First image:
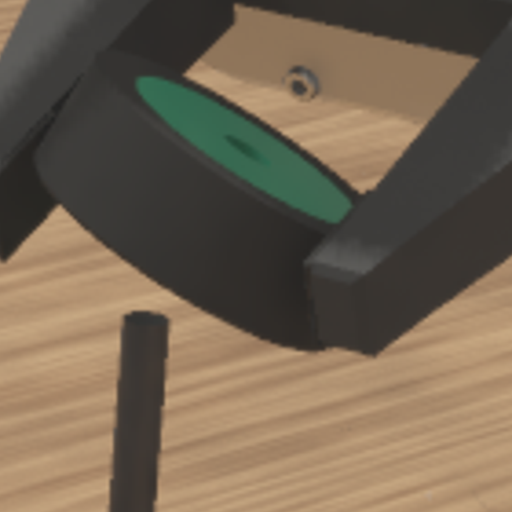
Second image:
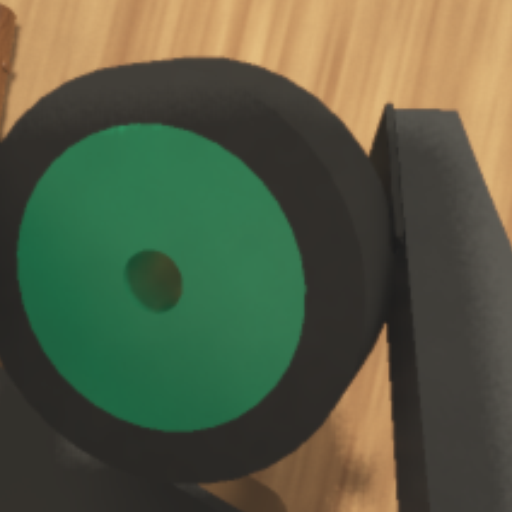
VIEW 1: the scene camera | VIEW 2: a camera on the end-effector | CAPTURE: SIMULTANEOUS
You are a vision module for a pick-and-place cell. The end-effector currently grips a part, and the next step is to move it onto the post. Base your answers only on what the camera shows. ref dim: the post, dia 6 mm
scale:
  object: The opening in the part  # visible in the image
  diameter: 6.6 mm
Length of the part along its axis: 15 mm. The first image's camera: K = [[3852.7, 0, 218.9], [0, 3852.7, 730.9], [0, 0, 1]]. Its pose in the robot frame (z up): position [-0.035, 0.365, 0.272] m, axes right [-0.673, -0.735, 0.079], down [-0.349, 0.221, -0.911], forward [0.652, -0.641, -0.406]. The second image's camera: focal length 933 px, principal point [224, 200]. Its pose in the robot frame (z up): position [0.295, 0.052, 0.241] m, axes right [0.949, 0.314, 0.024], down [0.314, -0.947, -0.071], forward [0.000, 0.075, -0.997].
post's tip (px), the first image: [146, 318]
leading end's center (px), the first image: [183, 253]
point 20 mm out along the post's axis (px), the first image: [158, 161]
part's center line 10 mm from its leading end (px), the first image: [226, 184]
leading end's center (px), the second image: [209, 247]
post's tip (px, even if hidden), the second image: [248, 256]
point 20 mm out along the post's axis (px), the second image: [258, 253]
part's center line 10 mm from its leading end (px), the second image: [173, 269]
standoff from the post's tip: 9.7 mm
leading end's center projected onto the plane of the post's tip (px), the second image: [208, 248]
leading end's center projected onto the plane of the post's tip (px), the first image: [177, 329]
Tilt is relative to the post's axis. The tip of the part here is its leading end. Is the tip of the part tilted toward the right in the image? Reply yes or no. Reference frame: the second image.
yes
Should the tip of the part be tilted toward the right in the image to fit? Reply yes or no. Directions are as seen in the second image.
no
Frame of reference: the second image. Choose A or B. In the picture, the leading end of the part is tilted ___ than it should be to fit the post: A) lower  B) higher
B
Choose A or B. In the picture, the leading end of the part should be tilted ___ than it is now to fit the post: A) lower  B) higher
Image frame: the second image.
A
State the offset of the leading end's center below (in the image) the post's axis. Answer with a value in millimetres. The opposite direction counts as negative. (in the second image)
-0.9
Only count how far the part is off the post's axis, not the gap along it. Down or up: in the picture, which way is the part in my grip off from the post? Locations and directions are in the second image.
up
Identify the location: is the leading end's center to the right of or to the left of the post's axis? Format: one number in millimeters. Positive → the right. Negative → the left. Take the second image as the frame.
-5.0
